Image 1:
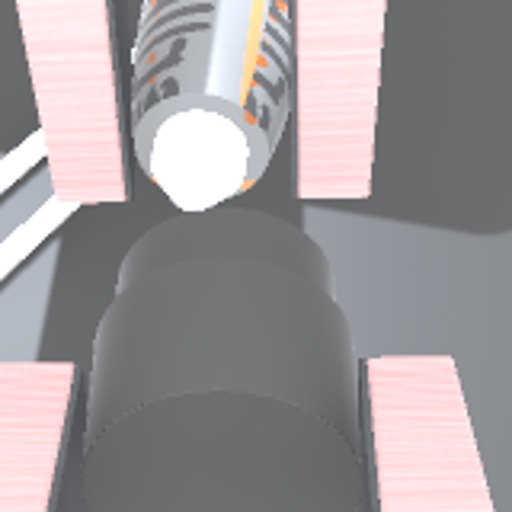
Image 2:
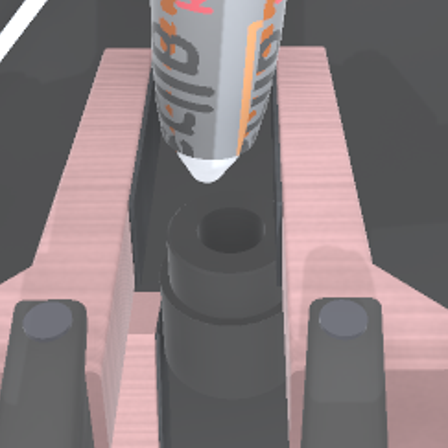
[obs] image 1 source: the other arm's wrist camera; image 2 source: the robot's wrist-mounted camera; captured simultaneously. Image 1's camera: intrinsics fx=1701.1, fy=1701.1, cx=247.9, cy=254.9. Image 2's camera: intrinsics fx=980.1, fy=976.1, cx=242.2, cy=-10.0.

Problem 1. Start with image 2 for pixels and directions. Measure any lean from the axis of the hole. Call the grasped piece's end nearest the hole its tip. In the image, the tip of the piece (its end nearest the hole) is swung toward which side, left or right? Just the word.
left
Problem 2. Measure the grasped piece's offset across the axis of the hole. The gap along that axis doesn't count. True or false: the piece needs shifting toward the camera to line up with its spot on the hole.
False
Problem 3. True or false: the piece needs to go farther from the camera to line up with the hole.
True
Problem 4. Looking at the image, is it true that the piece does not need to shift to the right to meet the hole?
No
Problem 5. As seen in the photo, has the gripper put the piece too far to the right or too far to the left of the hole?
It has put it too far to the left.
